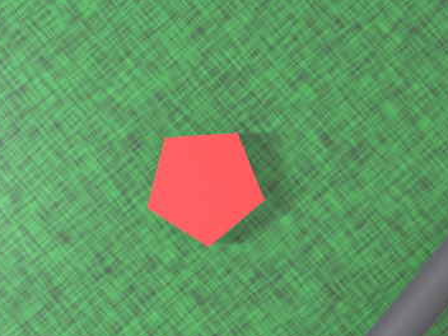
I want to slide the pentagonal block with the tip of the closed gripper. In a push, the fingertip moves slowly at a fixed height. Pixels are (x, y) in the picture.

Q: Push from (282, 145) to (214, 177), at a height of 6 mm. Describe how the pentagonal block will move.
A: It slides along with almost no turn.
